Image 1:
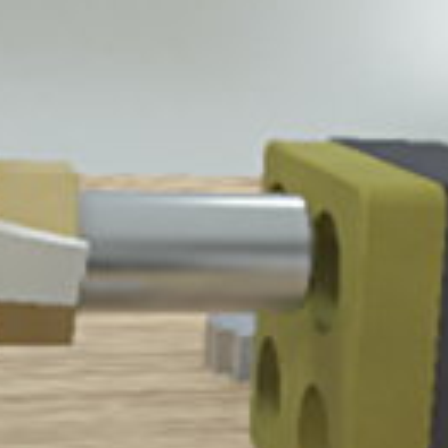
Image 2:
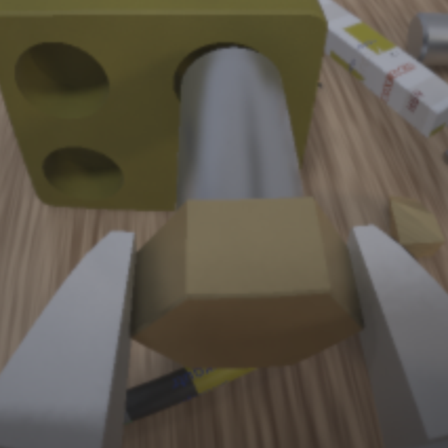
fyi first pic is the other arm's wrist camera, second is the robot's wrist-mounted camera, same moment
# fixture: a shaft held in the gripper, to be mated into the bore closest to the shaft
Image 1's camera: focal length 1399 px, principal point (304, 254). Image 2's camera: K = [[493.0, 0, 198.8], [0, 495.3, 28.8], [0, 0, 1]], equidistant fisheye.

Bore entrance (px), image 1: (323, 272)
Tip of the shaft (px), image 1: (303, 254)
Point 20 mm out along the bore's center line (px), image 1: (234, 271)
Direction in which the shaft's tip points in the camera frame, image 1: [0.97, 0.01, 0.25]
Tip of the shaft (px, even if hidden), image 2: (231, 84)
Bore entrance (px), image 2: (223, 84)
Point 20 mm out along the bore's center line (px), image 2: (227, 136)
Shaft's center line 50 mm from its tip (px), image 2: (243, 252)
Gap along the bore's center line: 5.2 mm
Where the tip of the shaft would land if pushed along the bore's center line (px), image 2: (230, 71)
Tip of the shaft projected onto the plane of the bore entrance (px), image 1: (326, 254)
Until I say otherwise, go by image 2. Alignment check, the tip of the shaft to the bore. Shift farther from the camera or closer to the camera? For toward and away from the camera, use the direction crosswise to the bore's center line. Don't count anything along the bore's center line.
Farther
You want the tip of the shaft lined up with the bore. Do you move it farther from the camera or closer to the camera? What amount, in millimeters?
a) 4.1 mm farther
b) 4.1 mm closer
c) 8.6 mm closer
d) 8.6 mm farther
a
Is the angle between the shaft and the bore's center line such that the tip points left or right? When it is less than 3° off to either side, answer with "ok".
ok
